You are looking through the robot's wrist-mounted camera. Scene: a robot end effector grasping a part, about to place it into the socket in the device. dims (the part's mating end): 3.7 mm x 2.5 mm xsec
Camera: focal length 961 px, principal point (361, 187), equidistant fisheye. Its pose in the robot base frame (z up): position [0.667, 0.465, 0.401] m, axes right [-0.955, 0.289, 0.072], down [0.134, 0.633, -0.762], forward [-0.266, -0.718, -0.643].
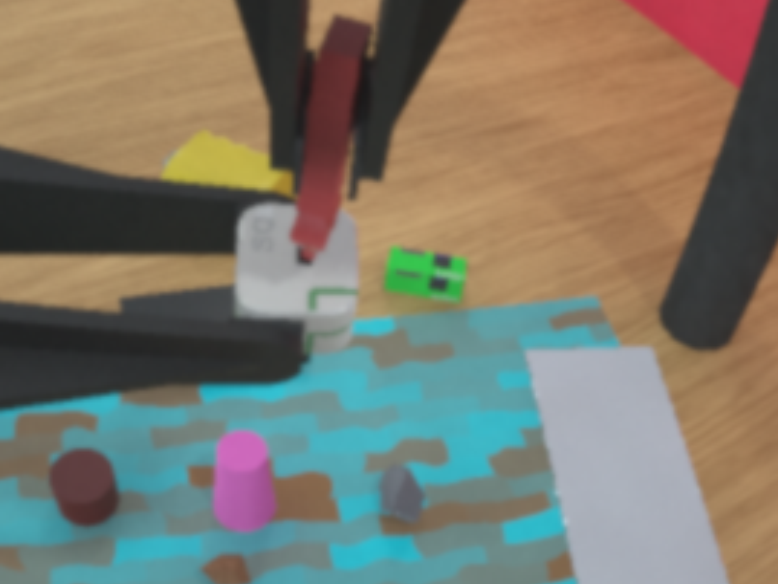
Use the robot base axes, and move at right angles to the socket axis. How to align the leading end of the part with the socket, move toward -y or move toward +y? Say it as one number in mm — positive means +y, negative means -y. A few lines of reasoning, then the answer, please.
Move to the right ≈ -1.2 mm, along [-0.95, 0.30, -0.02]
Move further from the camera ≈ 0.8 mm, along [-0.30, -0.93, 0.20]
y: -1.2 × 0.3 + 0.8 × -0.93 = -1.1 mm
So: -1.1

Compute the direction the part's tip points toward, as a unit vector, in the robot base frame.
[-0.01, -0.23, -0.97]

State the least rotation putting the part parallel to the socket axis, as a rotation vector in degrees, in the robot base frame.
[2, 2, 0]

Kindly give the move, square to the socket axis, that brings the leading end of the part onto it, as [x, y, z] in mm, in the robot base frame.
[0.9, -1.1, 0.2]

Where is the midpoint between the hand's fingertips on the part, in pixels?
(328, 152)

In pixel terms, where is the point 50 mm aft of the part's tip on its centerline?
(340, 69)

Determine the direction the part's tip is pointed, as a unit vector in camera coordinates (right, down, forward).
[-0.13, 0.60, 0.79]

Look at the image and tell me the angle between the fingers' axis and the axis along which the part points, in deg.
2 deg

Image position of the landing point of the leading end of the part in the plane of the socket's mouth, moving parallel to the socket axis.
(310, 259)

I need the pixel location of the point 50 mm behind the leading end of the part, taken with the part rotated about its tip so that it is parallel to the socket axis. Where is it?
(327, 63)
